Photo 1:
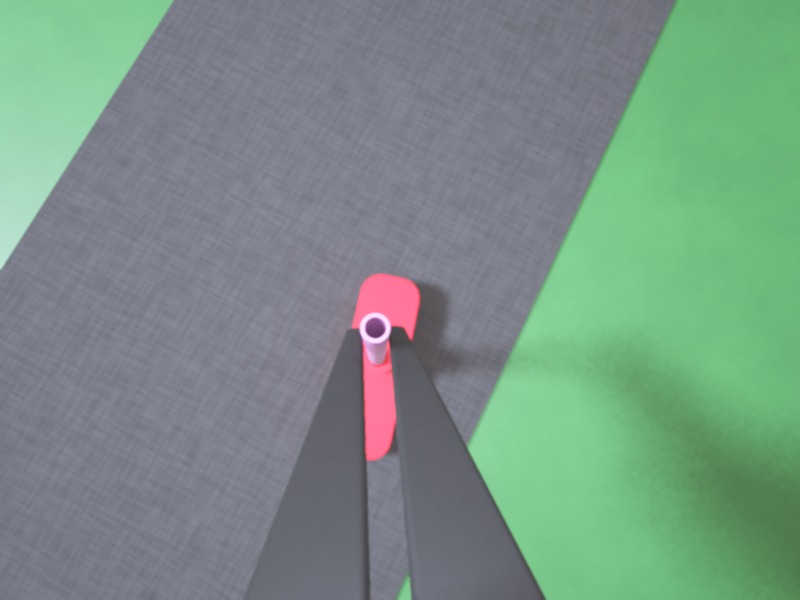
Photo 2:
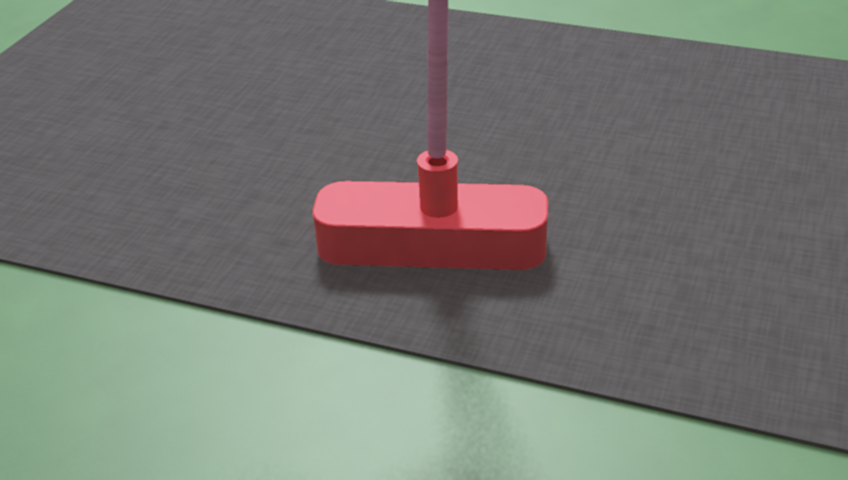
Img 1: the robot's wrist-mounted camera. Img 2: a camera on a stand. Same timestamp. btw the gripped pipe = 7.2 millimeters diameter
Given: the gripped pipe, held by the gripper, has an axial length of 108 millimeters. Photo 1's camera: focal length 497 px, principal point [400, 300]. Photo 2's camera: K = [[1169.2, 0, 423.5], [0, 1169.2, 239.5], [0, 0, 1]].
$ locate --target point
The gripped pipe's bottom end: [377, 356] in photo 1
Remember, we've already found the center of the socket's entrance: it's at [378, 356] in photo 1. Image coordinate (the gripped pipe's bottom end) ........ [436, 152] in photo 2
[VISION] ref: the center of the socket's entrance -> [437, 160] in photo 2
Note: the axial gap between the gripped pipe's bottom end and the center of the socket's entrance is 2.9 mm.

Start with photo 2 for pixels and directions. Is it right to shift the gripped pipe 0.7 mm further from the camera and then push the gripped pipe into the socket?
No. That move goes the wrong way. Tilt the gripped pipe's rear end 2° to the left, pivoting on its tip. Shift the gripped pipe 0.7 mm nearer to the camera. Then push it straight in.

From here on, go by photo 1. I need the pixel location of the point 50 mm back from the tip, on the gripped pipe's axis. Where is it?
[376, 347]

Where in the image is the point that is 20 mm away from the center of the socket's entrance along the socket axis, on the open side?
[377, 355]

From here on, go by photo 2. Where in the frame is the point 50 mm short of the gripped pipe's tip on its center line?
[437, 34]

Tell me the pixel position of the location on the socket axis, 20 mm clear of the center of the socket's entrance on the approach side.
[435, 114]

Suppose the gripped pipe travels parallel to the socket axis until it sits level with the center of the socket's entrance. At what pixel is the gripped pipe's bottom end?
[437, 159]

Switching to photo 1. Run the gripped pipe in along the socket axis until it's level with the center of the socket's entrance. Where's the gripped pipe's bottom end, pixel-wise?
[377, 357]

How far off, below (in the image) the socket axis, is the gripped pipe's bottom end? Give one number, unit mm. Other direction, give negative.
0.0
